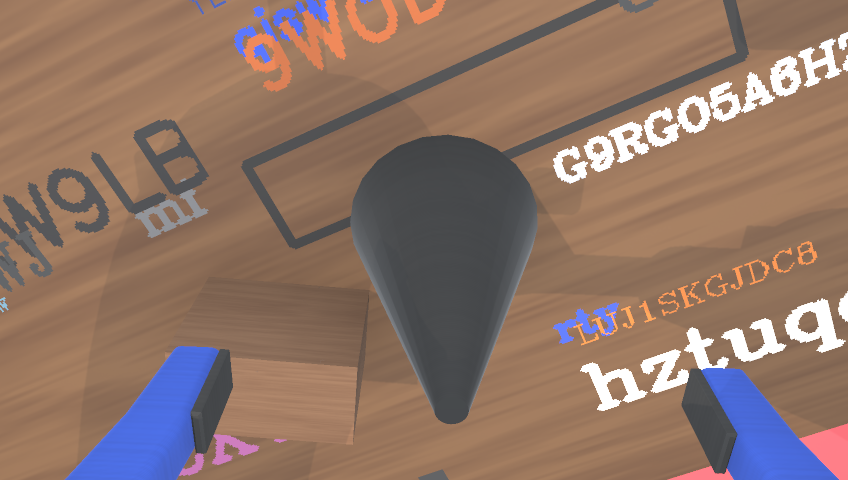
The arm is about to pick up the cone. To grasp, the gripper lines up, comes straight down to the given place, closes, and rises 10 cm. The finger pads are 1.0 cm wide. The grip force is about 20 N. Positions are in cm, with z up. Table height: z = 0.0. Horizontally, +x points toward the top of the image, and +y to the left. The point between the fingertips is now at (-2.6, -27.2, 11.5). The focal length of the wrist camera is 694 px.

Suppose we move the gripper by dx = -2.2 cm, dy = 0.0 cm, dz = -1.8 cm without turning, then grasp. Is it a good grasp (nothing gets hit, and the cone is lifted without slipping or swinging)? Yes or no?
Yes

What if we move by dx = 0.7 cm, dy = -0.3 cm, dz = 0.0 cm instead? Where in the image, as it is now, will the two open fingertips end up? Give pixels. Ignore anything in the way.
(243, 338) and (706, 357)

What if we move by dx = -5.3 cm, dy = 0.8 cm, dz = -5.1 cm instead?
(270, 410) and (574, 422)

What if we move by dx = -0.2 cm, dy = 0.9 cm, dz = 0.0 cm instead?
(187, 375) and (638, 393)
